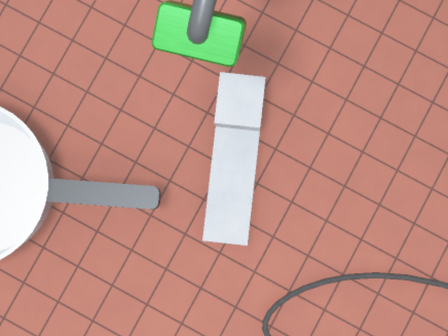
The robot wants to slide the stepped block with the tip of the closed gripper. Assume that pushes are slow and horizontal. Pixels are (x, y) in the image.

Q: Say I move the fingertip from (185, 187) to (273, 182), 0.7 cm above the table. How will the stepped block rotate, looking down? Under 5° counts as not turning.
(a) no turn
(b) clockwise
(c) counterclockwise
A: c
